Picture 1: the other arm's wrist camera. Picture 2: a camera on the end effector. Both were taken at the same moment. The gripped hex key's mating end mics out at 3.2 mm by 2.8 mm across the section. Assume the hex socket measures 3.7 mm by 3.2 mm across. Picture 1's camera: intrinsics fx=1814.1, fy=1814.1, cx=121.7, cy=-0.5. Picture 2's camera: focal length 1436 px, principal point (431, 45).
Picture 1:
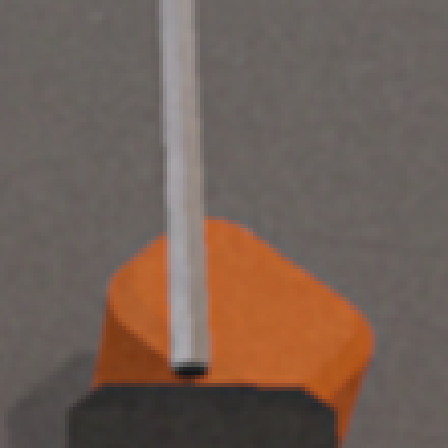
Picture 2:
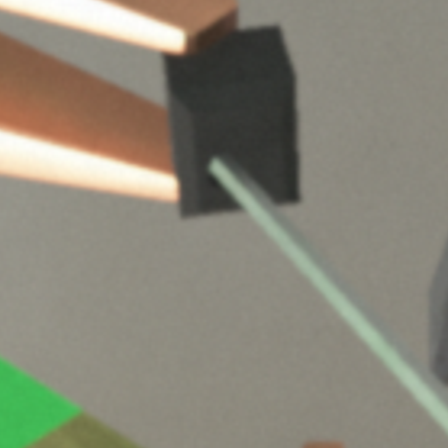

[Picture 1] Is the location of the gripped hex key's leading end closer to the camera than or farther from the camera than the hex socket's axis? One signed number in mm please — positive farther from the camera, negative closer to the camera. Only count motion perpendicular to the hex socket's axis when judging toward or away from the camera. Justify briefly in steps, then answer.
Picture 1: tip at (191, 372), hex socket at (229, 391)
Picture 2: tip at (221, 163), hex socket at (222, 176)
Let g be the gap along the axis, d the offset away from picture 1's camera, and s the offset to the right in picture 1
s ≈ -2.9 mm
In picture 1 it looks 1.4 mm out along the axis: 0.99 g - 0.16 d = 1.4
In picture 2 it looks 0.2 mm across the axis (right is positive): 0.99 d - 0.17 s = 0.2
Solving: g = 1.4 mm, d = -0.3 mm
So: -0.3
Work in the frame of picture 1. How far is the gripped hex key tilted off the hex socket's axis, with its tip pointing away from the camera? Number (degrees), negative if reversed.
-19
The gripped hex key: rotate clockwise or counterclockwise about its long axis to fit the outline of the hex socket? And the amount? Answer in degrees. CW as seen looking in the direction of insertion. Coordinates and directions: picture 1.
Unclear from this view: probably between 11° clockwise and 19° counterclockwise. I'd look again from closer, or from another side.
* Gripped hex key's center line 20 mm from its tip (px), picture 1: (182, 155)
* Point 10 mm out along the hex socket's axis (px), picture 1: (227, 260)
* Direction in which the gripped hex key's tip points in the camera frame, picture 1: [0.01, 0.76, -0.65]
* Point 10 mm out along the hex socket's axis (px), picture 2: (232, 223)
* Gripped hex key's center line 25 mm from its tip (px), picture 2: (319, 270)
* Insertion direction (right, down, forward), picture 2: [-0.24, -0.48, 0.84]
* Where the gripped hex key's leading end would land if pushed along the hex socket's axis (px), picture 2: (219, 157)
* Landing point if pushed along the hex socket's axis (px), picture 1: (191, 390)
